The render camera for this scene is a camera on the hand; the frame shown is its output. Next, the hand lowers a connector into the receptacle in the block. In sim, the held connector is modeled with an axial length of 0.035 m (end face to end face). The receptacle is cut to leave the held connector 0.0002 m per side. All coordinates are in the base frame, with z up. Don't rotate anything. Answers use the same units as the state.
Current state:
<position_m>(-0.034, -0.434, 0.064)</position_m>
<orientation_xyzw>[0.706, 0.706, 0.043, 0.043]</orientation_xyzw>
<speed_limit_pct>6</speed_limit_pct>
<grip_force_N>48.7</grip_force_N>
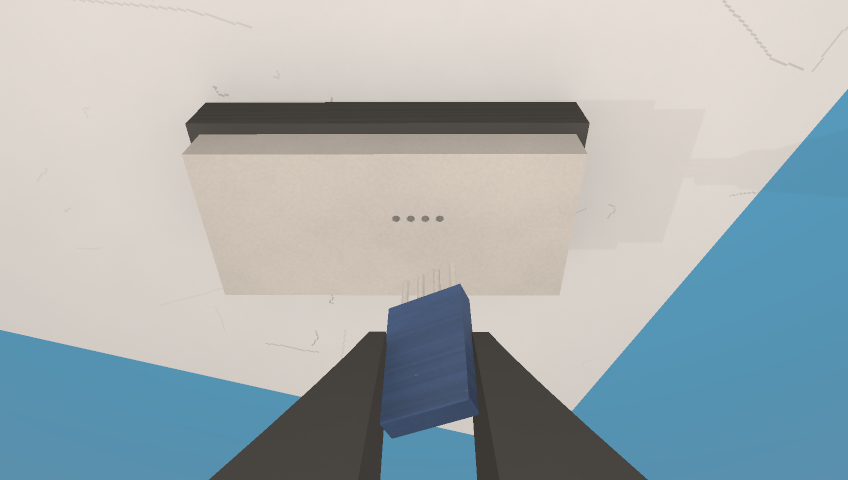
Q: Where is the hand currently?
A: (-0.034, -0.434, 0.064)
